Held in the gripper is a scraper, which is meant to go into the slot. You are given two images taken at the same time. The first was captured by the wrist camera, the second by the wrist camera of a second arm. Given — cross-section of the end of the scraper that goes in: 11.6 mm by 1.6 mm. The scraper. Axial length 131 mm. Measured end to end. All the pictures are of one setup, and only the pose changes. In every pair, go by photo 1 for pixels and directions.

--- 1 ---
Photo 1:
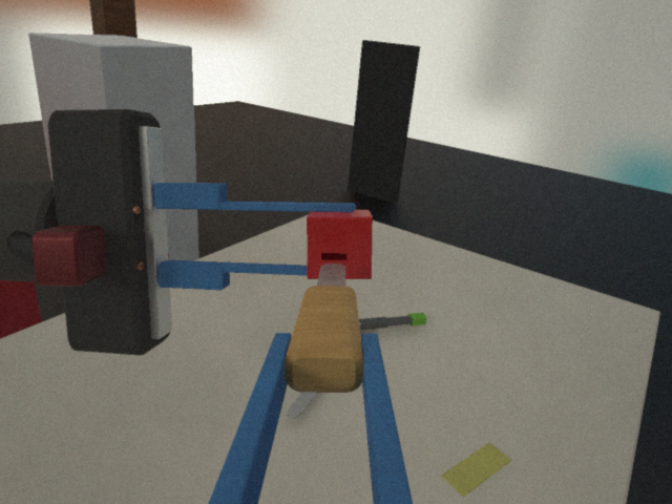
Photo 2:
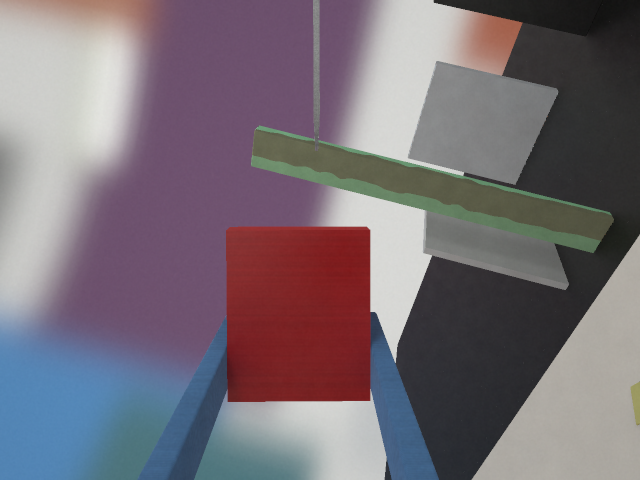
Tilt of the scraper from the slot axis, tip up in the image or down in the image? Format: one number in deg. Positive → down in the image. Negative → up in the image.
0
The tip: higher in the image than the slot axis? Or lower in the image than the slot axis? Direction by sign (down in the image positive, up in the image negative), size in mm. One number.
0.0
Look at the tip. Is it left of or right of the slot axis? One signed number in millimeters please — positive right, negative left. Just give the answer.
0.0
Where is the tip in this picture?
[333, 264]

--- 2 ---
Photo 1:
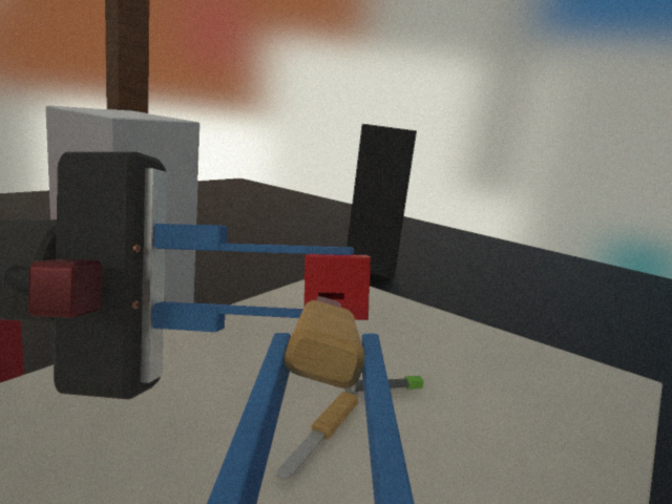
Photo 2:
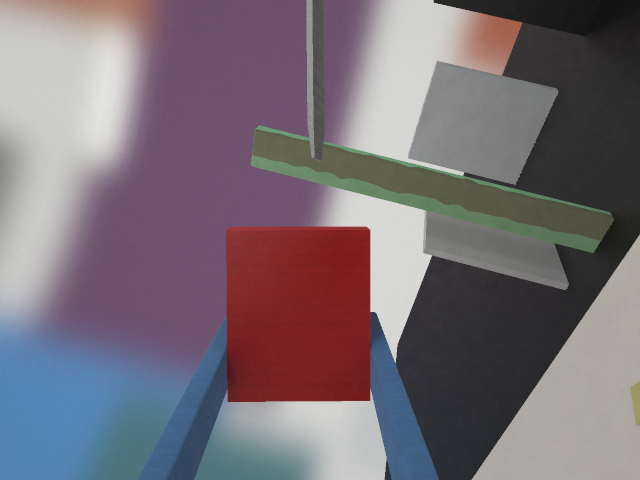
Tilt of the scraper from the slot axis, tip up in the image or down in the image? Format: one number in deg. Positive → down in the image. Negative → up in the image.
0
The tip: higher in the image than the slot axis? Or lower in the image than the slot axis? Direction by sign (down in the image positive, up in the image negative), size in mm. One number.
0.0
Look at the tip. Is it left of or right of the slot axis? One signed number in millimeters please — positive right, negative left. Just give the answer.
-0.8
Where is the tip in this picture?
[328, 299]

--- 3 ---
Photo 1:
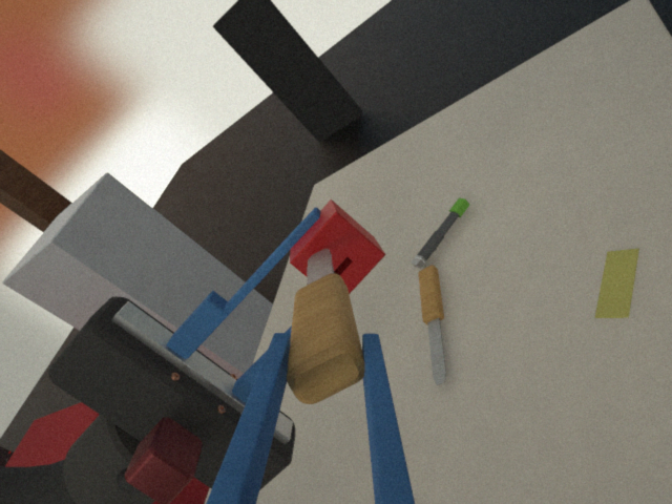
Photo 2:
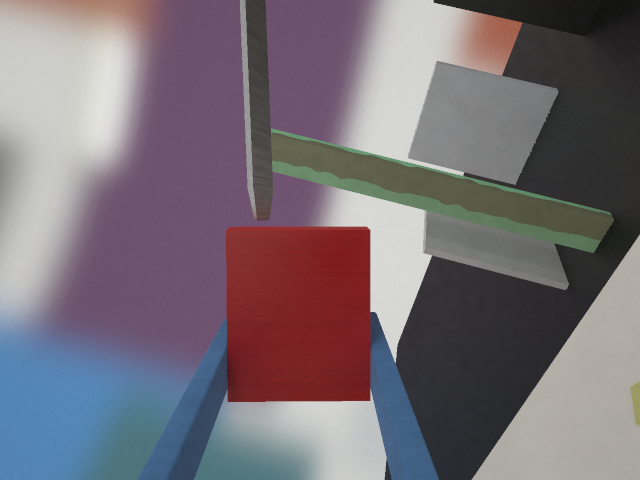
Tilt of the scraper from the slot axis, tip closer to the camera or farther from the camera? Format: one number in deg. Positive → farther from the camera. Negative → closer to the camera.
2
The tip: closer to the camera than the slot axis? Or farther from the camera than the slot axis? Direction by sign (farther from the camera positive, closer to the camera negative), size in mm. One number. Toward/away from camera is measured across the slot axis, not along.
-11.4
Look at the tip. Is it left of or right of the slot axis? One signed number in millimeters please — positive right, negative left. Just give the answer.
-8.8
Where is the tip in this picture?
[318, 252]

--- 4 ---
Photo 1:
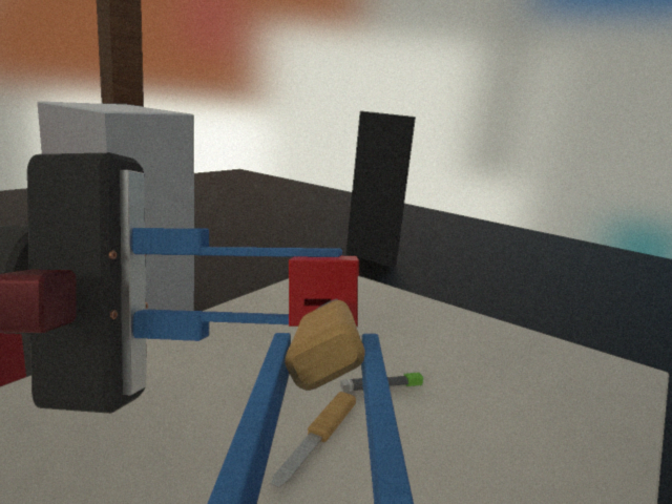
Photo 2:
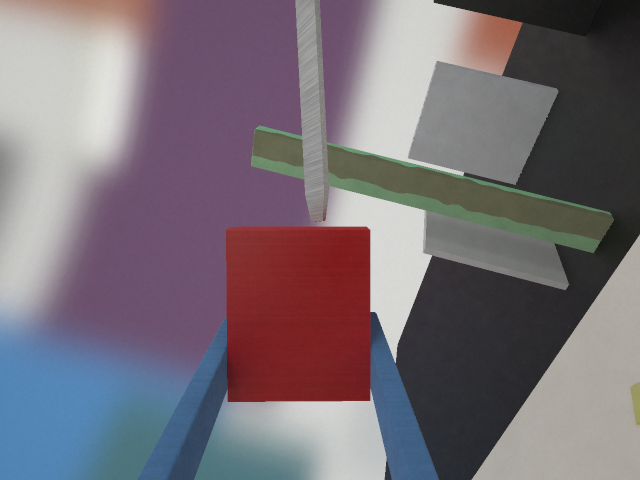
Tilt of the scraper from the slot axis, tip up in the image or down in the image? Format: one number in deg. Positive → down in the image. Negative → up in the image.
3
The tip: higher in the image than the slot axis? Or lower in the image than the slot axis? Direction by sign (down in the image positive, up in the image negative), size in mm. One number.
0.4
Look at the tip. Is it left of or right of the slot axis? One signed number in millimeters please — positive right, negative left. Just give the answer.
5.0
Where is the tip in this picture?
[327, 303]
